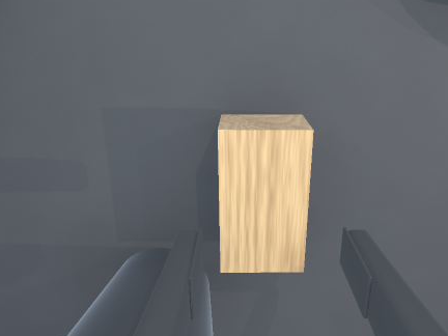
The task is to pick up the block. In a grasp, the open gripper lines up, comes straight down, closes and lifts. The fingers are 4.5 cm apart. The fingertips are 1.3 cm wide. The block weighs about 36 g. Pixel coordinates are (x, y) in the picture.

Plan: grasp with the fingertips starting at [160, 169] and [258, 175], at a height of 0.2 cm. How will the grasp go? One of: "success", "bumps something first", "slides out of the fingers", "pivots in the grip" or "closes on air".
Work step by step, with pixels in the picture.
Way in: a finger hits the block at [260, 212].
Answer: bumps something first
